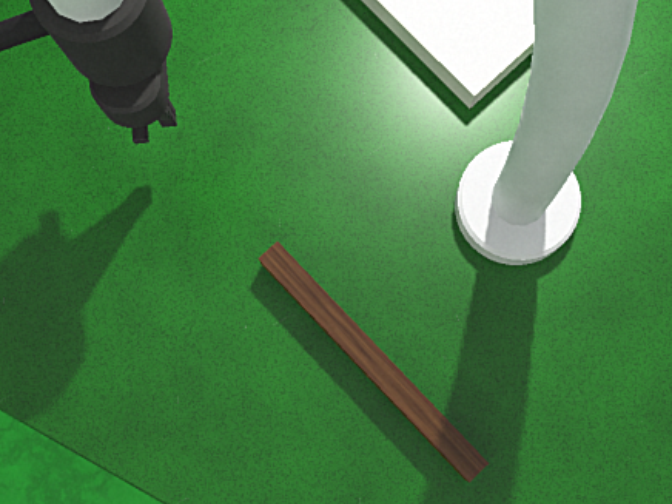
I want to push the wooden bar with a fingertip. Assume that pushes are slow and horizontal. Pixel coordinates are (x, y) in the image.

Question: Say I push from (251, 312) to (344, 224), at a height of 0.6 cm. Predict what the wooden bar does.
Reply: It slides, and turns clockwise by about 30° (seen from above).
